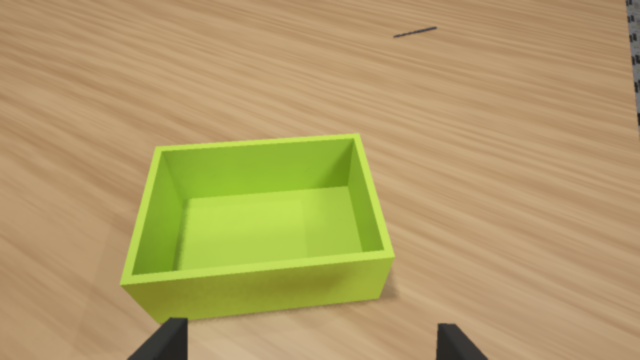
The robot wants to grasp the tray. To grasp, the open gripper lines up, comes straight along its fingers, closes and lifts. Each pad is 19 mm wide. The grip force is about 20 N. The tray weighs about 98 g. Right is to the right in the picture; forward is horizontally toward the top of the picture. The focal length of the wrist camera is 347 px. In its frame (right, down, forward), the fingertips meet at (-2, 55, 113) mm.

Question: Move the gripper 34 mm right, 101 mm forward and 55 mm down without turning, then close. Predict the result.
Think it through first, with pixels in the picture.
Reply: Open fingertips: (304, 200) and (431, 203)
Their height above the table: 21 mm
Way in: clear.
The fingers overlap it by 51 mm from their tips.
Width at the pads: 9 mm
Once gripped, the pads press on it head-on.
Weight: about 98 g
Center of mass: (266, 227)
The pads can hold that.
Answer: It's held firmly, and lifts cleanly.

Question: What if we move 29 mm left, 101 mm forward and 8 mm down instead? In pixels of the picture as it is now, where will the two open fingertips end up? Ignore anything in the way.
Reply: (183, 145) and (335, 149)

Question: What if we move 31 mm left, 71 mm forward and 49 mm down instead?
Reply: (187, 235) and (330, 239)

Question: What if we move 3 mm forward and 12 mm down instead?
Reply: (199, 347) and (424, 352)

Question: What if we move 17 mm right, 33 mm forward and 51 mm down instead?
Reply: (265, 304) and (427, 307)

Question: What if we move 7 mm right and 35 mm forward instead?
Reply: (228, 251) and (434, 256)

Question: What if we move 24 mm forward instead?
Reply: (203, 277) and (422, 282)

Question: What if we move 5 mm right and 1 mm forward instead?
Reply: (205, 343) and (451, 348)

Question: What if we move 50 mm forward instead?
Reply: (217, 218) and (410, 223)
